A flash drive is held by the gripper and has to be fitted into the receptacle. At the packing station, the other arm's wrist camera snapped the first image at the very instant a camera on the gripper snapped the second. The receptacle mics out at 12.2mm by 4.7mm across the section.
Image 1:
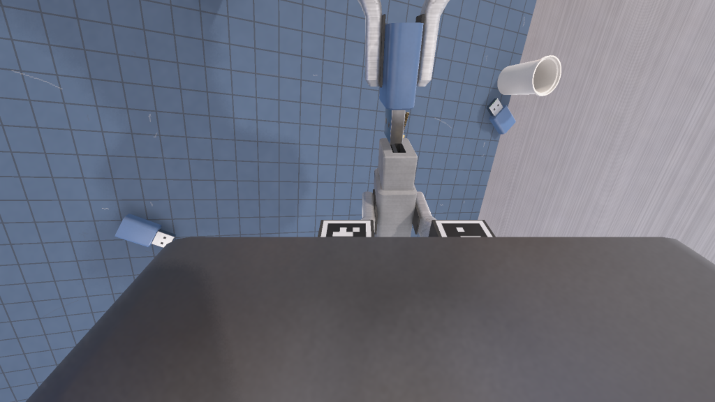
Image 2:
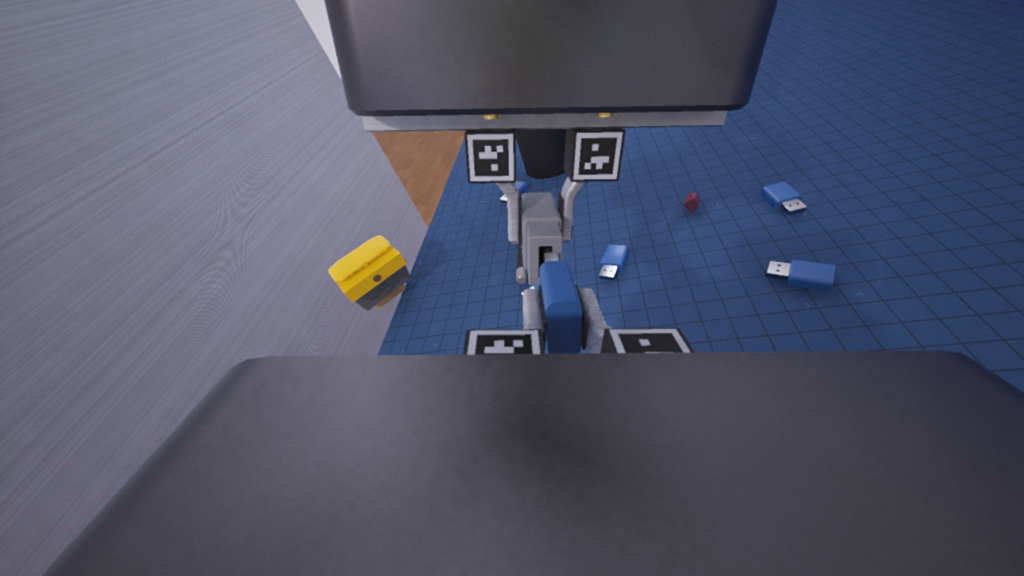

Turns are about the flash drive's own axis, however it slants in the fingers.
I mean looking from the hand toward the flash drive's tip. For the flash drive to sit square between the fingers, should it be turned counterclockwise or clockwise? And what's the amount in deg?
clockwise, 5°
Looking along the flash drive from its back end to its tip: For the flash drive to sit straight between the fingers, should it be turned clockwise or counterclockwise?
clockwise
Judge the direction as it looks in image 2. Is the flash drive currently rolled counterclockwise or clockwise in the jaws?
counterclockwise
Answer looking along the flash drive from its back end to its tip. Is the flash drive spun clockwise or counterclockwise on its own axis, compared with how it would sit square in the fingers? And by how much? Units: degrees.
counterclockwise, 5°
